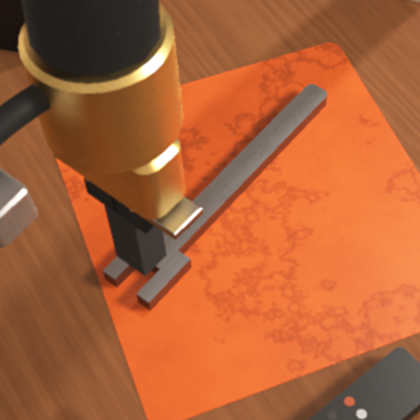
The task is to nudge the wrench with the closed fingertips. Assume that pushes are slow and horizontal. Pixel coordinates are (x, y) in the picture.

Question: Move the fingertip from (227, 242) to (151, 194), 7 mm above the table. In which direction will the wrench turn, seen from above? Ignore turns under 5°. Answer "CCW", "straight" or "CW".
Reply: CW

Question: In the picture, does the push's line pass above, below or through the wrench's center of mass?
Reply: Below it

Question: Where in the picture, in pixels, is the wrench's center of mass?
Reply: (221, 193)

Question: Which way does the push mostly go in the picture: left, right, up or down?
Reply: left
